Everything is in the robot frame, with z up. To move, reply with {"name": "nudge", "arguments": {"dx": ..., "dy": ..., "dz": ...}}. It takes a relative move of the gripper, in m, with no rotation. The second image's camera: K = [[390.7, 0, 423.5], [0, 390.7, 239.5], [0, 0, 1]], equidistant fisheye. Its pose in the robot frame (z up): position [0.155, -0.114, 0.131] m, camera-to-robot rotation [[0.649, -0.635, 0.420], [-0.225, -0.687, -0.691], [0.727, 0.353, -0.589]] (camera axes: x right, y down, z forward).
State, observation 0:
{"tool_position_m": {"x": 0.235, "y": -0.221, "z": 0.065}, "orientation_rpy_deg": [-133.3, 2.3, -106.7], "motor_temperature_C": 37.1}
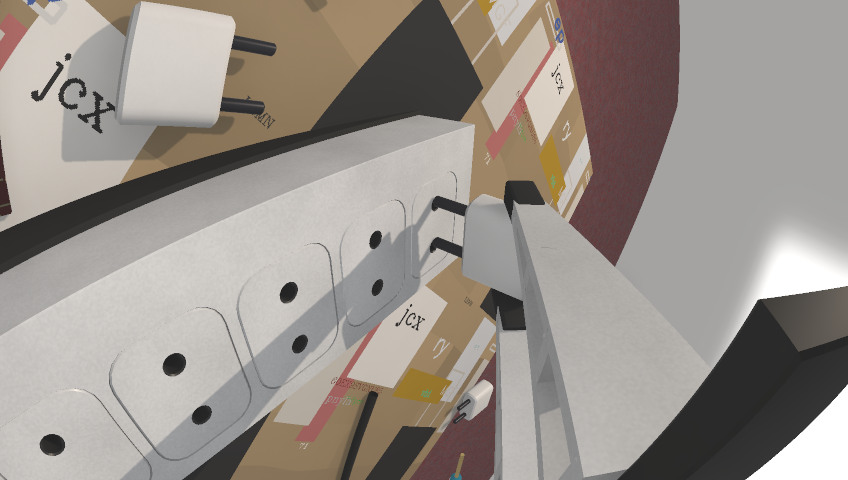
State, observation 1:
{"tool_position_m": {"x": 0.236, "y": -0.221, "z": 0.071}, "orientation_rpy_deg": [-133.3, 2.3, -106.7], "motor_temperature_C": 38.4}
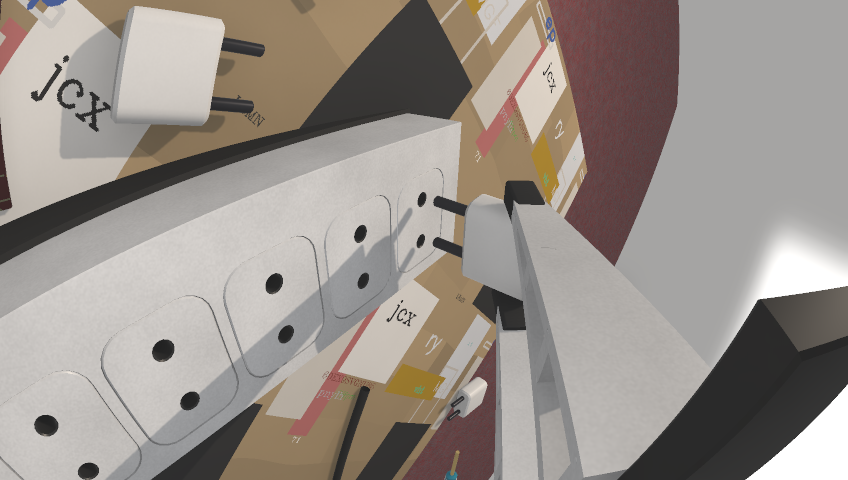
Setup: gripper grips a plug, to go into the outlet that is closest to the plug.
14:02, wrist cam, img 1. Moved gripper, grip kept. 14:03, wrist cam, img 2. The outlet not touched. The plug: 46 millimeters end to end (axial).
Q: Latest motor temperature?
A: 38.4 C
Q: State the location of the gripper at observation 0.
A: {"x": 0.235, "y": -0.221, "z": 0.065}
